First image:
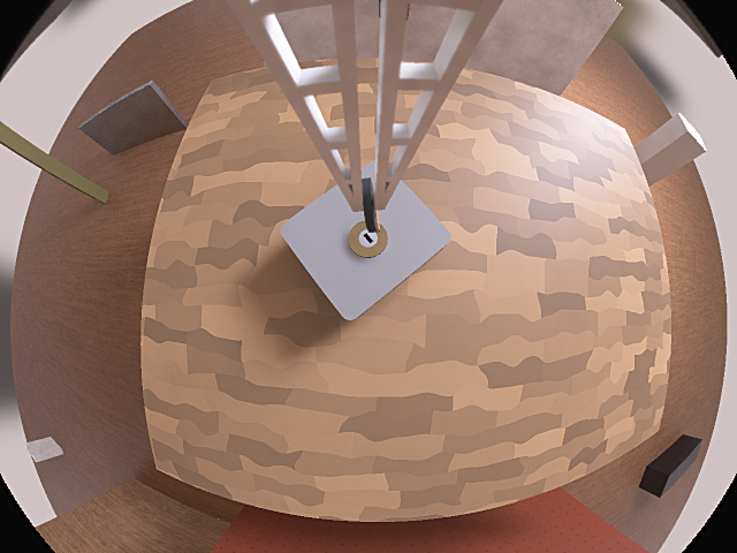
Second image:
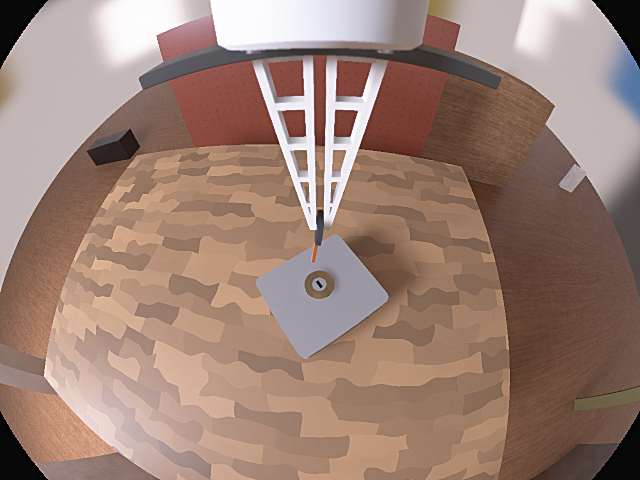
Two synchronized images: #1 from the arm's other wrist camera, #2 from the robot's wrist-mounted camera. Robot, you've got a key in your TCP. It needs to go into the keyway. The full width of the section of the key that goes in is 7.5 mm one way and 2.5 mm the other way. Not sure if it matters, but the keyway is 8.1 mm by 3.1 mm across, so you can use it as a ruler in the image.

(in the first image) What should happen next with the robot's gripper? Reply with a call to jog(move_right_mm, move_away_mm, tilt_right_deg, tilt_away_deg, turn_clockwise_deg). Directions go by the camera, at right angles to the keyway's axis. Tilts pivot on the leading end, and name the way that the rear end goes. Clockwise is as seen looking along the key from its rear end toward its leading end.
jog(-5.9, 5.9, 6, 7, -34)
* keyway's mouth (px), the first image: x=368, y=238
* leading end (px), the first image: x=377, y=228
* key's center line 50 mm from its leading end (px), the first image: x=367, y=198
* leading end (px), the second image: x=312, y=260
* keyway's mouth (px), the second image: x=319, y=284
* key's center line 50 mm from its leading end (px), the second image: x=320, y=218
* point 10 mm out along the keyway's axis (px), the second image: x=319, y=280
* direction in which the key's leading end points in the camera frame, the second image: [-0.12, 0.61, 0.79]

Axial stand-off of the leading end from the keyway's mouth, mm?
Unclear from this far: roughly 21 to 41 mm. A closer look would help.
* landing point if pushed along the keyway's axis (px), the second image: x=313, y=277
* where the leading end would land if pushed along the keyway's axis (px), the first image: x=376, y=246

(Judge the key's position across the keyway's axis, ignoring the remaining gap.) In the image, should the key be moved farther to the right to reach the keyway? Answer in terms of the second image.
Yes

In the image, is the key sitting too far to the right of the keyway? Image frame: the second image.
No

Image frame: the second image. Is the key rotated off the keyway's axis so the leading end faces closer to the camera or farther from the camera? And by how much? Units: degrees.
closer, 6°

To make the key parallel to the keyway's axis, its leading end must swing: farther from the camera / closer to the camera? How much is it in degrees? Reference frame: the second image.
farther, 6°
